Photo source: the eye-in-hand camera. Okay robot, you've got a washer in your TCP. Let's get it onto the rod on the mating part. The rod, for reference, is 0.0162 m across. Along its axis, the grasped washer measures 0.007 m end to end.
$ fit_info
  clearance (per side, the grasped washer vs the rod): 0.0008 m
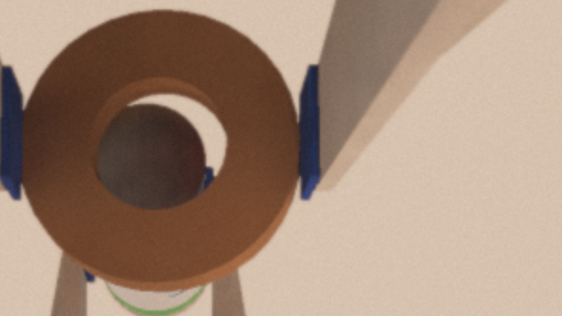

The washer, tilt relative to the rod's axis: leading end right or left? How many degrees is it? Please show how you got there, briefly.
Leading end at [163, 157]
10 mm back along its center line: [154, 135]
If it were straight, that would be at [162, 140]
The difference has a component of 8.0 px left
At about 7.94 px/mm, that's 8.0 / 7.94 = 1.0 mm
Its tail end leans asin(1.0 / 10) = 6° that way, so its leading end points right
Answer: right, 6 deg
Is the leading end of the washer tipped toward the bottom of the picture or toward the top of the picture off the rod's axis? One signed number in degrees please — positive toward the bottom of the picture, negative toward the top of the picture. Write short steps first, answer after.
Leading end at [163, 157]
10 mm back along its center line: [154, 135]
If it were straight, that would be at [162, 140]
The difference has a component of 4.8 px toward the top of the picture
At about 7.74 px/mm, that's 4.8 / 7.74 = 0.6 mm
Its tail end leans asin(0.6 / 10) = 3° that way, so its leading end points toward the bottom of the picture
Answer: 3
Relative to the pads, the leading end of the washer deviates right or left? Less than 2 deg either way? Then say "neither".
right
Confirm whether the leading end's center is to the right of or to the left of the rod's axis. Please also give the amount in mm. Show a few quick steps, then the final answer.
Leading end at [163, 157], rod at [146, 161]
Gap along the axis ≈ 2.8 mm
Pushed straight on, it lands at [163, 162]
Its miss has a component of 16.8 px right
Scale that way ≈ 7.43 px/mm
Offset = 16.8 / 7.43 = 2.3 mm
Answer: right, 2.3 mm
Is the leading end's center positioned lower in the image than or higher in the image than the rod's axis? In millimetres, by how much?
lower, 0.2 mm
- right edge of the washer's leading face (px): [300, 153]
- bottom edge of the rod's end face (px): [146, 220]
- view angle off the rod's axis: 13 deg
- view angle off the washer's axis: 18 deg
